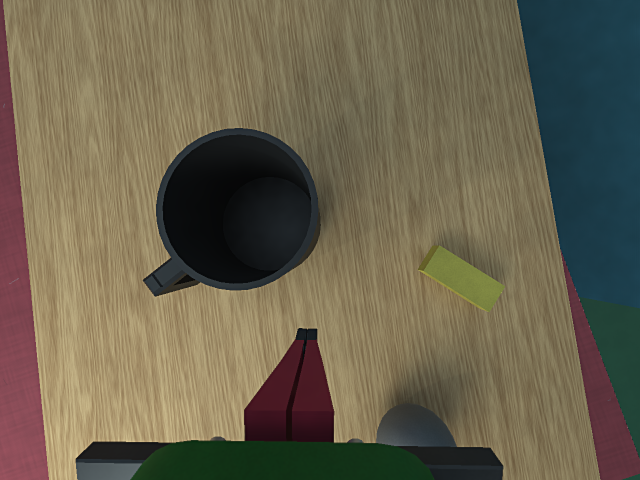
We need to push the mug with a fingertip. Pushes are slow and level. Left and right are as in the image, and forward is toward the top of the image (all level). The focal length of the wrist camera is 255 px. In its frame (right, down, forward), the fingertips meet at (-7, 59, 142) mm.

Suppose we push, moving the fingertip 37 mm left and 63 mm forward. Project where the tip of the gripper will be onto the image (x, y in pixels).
(243, 232)

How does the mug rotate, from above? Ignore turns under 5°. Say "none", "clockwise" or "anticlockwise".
none
